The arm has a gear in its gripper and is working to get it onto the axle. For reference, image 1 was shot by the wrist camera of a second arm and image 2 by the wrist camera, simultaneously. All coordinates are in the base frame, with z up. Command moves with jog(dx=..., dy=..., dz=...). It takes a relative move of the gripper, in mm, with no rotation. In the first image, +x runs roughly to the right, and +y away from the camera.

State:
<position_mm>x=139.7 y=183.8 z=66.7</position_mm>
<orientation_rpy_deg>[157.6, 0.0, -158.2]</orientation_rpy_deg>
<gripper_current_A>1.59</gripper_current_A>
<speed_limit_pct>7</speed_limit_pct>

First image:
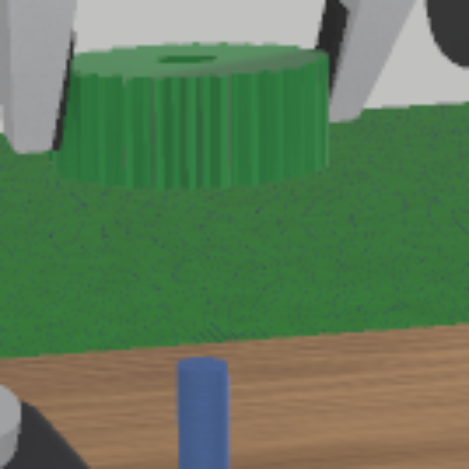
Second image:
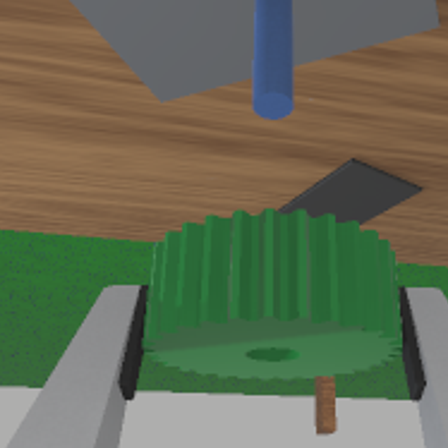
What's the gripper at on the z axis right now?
66.7

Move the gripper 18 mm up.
jog(dx=0.0, dy=0.0, dz=18.0)
